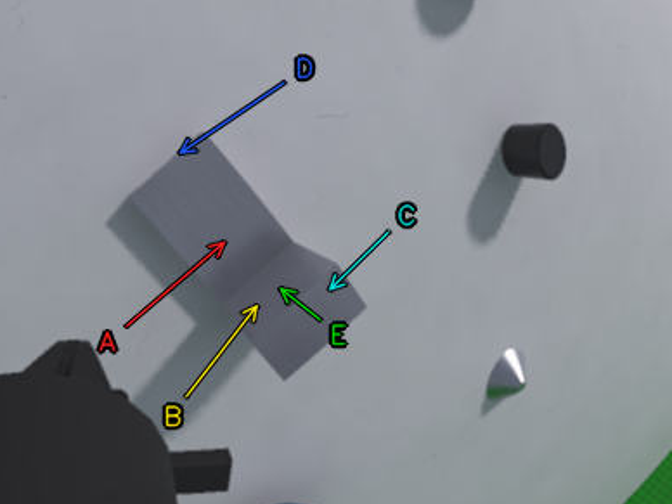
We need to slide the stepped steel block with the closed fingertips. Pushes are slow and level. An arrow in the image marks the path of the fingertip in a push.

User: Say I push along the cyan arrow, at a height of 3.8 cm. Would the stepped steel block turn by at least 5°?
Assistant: Yes
